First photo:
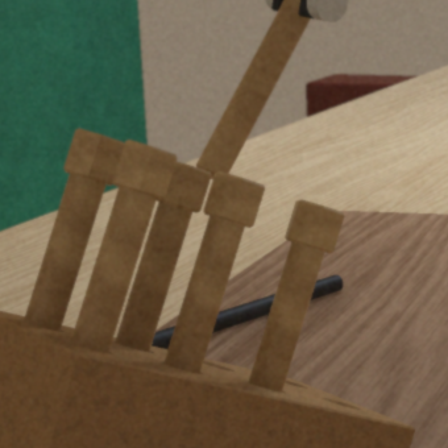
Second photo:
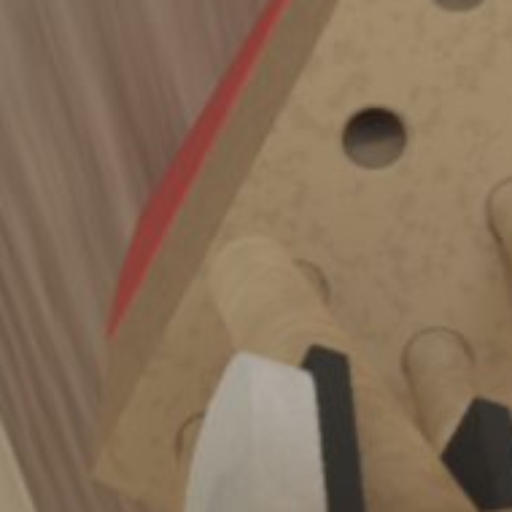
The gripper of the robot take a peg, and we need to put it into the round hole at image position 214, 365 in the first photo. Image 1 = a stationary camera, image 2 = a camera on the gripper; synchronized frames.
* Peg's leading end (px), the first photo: (208, 176)
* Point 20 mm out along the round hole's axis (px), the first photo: (241, 276)
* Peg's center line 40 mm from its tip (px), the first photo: (291, 20)
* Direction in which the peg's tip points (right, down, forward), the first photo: [-0.44, 0.89, -0.15]
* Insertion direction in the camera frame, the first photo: [-0.29, 0.96, -0.04]
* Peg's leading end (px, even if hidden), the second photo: (249, 275)
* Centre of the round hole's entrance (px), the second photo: (375, 141)
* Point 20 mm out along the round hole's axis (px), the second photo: (399, 203)
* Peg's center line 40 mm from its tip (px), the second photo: (354, 455)
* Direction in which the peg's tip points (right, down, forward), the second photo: [-0.18, 0.01, 0.98]
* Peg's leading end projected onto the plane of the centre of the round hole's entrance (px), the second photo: (239, 134)
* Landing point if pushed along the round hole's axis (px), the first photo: (155, 345)
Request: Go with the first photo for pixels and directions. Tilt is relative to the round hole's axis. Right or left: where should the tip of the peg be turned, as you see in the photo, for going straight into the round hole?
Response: right
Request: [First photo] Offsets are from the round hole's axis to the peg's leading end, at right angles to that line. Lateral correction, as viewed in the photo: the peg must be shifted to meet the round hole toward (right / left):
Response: Right
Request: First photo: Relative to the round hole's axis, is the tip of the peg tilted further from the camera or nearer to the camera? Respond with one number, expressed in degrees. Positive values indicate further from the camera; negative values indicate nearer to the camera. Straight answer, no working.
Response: -5
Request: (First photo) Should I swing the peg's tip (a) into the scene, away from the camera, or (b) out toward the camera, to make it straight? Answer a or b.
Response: a
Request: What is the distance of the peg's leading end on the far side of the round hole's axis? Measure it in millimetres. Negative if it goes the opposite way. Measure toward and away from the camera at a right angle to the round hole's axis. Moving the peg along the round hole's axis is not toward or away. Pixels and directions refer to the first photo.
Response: 8
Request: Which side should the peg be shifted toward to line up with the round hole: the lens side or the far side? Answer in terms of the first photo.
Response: the lens side
